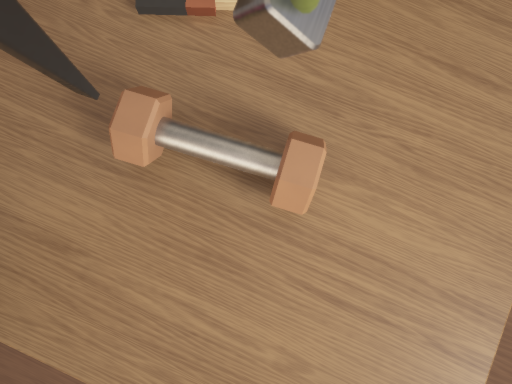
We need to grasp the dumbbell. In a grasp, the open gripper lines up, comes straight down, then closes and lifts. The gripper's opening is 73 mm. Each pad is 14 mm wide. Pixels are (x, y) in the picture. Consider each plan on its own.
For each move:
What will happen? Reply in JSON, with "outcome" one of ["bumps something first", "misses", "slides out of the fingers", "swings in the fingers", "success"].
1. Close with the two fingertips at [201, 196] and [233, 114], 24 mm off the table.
{"outcome": "success"}
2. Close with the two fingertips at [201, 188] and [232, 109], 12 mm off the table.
{"outcome": "success"}
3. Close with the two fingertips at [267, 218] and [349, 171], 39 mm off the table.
{"outcome": "slides out of the fingers"}
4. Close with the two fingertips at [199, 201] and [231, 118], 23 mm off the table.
{"outcome": "success"}
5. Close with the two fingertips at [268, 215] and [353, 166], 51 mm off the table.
{"outcome": "slides out of the fingers"}
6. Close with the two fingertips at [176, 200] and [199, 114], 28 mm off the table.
{"outcome": "swings in the fingers"}
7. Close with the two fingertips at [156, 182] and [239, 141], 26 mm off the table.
{"outcome": "bumps something first"}
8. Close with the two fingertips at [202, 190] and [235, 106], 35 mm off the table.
{"outcome": "slides out of the fingers"}
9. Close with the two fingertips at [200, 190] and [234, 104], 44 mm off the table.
{"outcome": "misses"}
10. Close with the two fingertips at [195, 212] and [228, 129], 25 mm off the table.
{"outcome": "success"}
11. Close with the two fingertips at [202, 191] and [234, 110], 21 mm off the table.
{"outcome": "success"}
